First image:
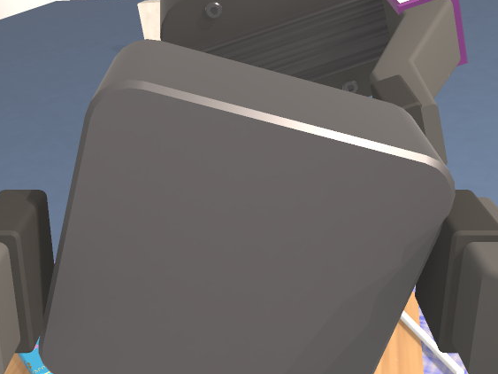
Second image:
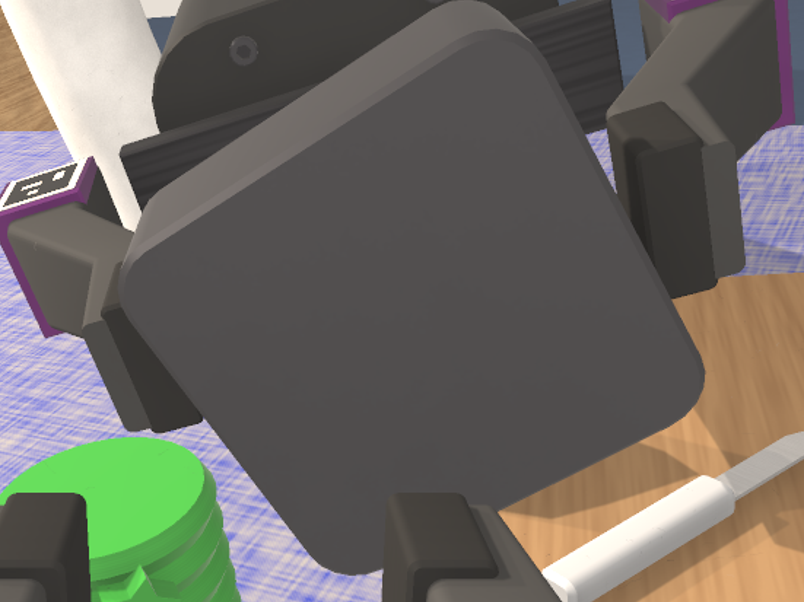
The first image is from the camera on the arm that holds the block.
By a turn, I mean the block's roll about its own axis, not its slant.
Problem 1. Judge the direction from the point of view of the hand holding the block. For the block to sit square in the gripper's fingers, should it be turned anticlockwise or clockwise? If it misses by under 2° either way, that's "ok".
anticlockwise
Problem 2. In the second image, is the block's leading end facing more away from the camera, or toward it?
toward
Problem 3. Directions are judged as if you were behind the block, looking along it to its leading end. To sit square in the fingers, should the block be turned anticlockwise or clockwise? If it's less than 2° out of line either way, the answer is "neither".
anticlockwise
